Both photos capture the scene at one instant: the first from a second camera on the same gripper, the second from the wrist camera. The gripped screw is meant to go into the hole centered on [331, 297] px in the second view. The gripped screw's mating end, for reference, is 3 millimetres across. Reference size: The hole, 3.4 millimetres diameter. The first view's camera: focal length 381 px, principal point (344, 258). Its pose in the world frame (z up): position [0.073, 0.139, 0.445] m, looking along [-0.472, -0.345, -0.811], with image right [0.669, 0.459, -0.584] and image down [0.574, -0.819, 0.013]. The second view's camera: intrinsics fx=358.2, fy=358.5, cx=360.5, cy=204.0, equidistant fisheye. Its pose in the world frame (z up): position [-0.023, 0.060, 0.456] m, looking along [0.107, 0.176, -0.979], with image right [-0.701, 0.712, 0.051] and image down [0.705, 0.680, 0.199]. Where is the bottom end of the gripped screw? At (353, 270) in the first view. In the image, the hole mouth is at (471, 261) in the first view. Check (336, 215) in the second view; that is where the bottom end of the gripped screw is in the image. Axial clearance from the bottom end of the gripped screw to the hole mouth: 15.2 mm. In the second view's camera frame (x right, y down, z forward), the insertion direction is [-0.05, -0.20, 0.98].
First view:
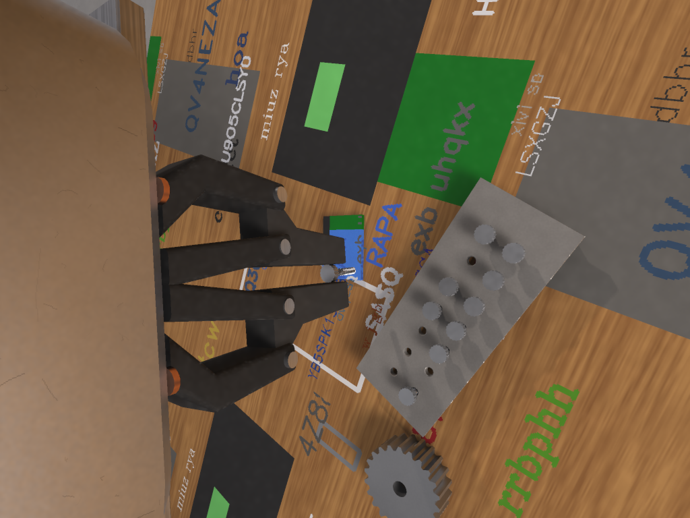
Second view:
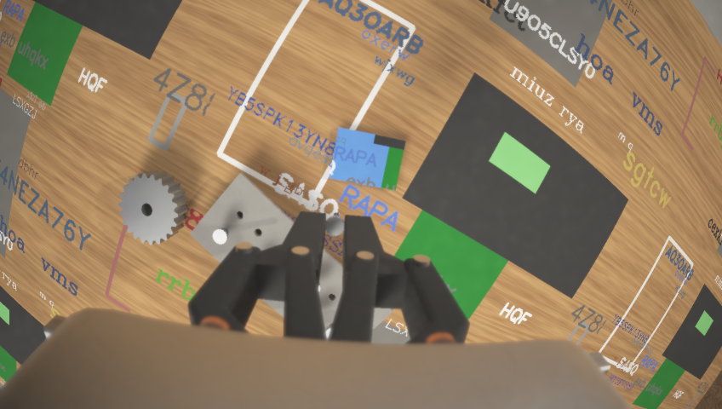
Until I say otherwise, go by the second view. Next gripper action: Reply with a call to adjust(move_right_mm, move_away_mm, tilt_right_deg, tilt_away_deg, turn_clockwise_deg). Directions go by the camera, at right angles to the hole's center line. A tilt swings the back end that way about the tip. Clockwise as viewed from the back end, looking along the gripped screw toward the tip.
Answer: adjust(-0.1, 44.6, 2, 0, 0)
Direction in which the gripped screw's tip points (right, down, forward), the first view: [0.58, -0.04, 0.81]
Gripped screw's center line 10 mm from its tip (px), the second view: (335, 221)
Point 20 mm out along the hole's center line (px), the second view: (330, 317)
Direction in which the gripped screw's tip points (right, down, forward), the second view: [-0.02, -0.19, 0.98]
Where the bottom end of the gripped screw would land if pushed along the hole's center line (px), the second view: (337, 207)
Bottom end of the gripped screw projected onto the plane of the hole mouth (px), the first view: (372, 269)
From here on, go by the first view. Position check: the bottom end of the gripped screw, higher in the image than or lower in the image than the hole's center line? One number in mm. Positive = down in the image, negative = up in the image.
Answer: +1
